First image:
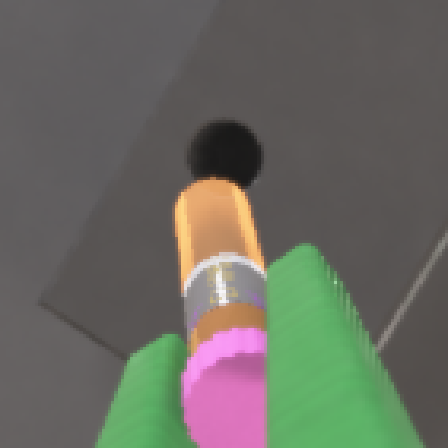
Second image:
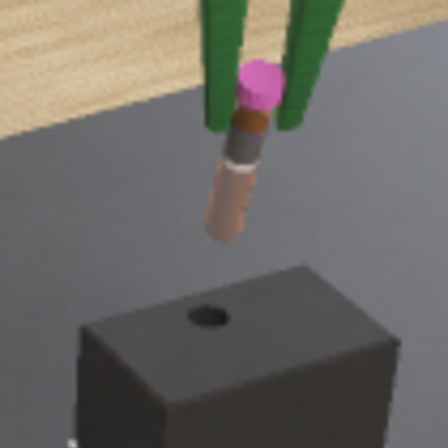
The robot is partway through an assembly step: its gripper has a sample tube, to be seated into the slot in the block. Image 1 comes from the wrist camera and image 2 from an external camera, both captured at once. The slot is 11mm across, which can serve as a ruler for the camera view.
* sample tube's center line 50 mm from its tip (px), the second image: (255, 97)
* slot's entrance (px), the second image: (208, 316)
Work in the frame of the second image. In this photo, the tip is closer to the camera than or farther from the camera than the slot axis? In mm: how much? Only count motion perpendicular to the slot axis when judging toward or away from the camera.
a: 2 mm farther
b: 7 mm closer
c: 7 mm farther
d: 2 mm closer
b
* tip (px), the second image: (221, 230)
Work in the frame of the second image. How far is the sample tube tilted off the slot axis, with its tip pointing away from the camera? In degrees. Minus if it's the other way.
19
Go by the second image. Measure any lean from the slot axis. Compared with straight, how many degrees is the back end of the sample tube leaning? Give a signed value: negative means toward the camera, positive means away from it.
-19°
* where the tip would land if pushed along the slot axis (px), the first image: (250, 196)
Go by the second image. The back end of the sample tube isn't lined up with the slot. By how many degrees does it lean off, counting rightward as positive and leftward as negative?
+6°
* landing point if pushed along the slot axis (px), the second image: (212, 329)
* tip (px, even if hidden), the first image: (212, 212)
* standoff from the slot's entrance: 31 mm
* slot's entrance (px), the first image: (224, 158)
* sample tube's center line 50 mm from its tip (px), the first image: (241, 377)
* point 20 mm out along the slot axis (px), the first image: (198, 164)
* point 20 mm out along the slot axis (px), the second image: (214, 253)
